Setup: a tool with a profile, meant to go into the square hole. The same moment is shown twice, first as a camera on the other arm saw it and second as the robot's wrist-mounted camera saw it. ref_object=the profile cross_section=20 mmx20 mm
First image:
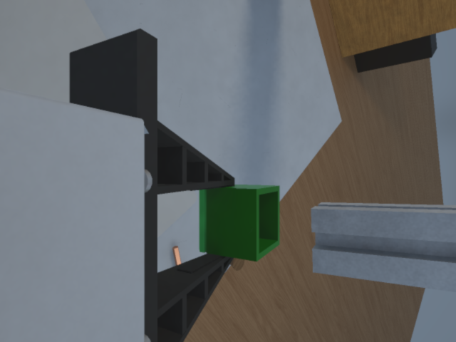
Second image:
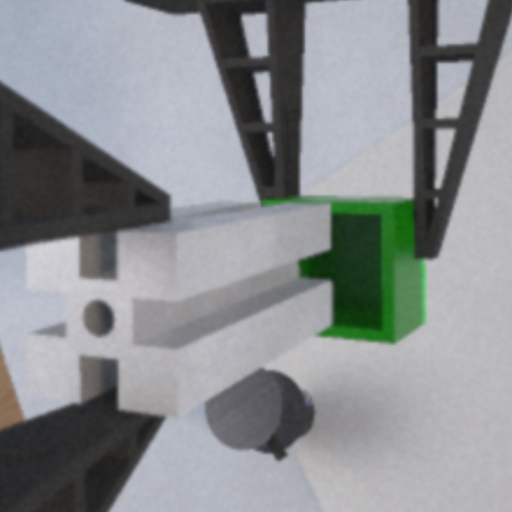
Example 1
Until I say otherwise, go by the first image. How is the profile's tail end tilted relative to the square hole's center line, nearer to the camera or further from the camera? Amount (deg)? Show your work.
Tip at (317, 234)
30 mm back along its center line: (422, 241)
If it were straight, that would be at (422, 245)
The difference has a component of 0.1 px further from the camera
At about 0.48 px/mm, that's 0.1 / 0.48 = 0.2 mm
Its tail end leans asin(0.2 / 30) = 0° that way
=> 0 degrees
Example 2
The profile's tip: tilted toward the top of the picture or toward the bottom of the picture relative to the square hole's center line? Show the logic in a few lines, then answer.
Tip at (317, 234)
30 mm back along its center line: (422, 241)
If it were straight, that would be at (422, 245)
The difference has a component of 3.4 px toward the top of the picture
At about 3.48 px/mm, that's 3.4 / 3.48 = 1.0 mm
Its tail end leans asin(1.0 / 30) = 2° that way, so its tip points toward the bottom of the picture
=> Down
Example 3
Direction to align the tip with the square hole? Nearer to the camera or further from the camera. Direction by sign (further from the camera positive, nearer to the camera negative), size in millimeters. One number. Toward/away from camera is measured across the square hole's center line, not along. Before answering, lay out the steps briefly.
The first image: tip at (317, 234), square hole at (269, 219)
The second image: tip at (273, 261), square hole at (326, 269)
Let g be the gap along the axis, d the offset away from the first image's camera, and s the offset downward in the first image
s ≈ 3.4 mm
In the first image it looks 16.9 mm out along the axis: 0.94 g + 0.34 d - 0.01 s = 16.9
In the second image it looks -3.9 mm across the axis (down is positive): 0.85 d - 0.53 s = -3.9
Solving: g = 18.9 mm, d = -2.5 mm
=> 2.5
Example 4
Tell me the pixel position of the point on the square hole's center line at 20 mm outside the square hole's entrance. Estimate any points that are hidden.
(322, 224)
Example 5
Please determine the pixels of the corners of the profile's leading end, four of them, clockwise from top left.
(310, 208), (321, 202), (323, 255), (312, 272)
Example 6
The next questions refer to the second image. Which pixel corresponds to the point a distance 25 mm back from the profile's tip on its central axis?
(213, 280)
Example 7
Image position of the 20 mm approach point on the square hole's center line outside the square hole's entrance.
(287, 281)
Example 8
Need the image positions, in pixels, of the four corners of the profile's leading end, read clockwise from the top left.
(219, 201), (330, 203), (331, 324), (220, 315)
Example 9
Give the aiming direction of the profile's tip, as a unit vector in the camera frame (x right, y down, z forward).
[0.46, 0.01, 0.89]
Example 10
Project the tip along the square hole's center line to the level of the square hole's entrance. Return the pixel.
(311, 251)
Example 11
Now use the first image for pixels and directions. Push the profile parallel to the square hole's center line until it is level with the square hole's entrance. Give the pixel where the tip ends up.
(266, 228)
